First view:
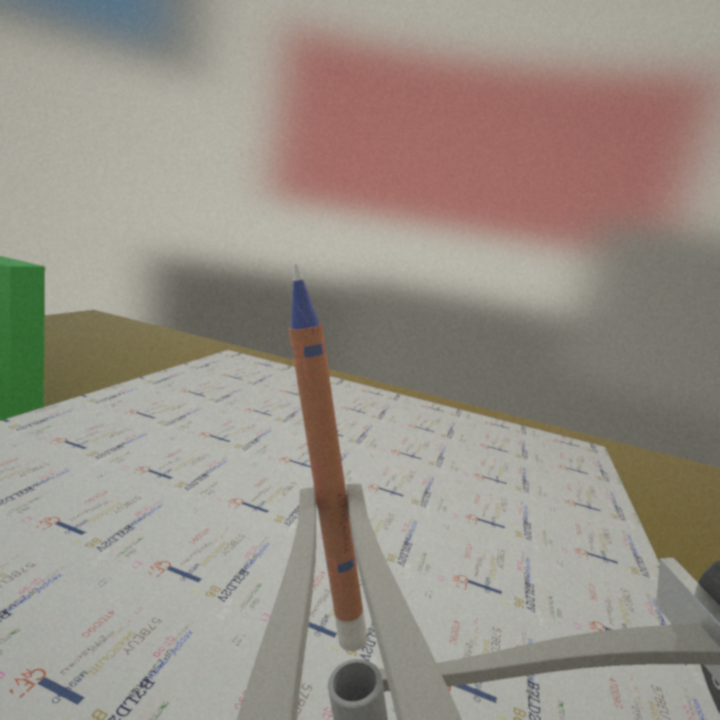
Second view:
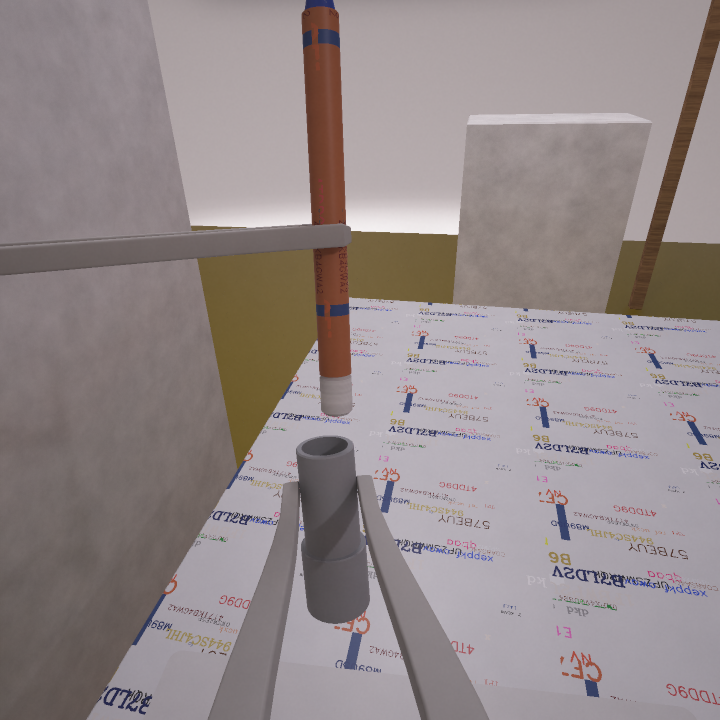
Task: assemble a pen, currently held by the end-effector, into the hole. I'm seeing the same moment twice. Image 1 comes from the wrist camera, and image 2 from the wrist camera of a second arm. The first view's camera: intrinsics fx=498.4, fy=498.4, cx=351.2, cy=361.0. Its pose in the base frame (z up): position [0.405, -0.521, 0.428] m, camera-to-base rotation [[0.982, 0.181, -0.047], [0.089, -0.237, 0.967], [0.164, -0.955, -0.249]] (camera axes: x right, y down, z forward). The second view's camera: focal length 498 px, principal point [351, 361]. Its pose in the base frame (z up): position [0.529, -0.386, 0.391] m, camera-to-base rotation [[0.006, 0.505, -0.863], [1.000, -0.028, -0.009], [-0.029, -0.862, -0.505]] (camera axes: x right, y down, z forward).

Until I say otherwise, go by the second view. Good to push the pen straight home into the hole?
Not yet. Tilt the pen's tail end 2° to the left, pivoting on its leading end. Move the pen 4 mm to the left. Then guide it straight in.
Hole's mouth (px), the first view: [354, 681]
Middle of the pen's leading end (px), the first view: [353, 642]
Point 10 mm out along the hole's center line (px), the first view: [350, 654]
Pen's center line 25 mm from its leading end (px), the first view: [342, 572]
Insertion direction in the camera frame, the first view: [0.13, 0.96, 0.26]
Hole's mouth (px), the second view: [324, 445]
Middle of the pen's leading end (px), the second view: [337, 412]
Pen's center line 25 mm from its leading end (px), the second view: [333, 325]
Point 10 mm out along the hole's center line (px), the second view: [321, 413]
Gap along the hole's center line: 10 mm
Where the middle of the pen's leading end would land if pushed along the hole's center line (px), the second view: [339, 445]
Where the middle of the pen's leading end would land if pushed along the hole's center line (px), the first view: [357, 668]

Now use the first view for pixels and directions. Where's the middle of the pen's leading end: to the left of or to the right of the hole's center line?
Right

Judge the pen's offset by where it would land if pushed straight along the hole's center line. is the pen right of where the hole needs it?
yes
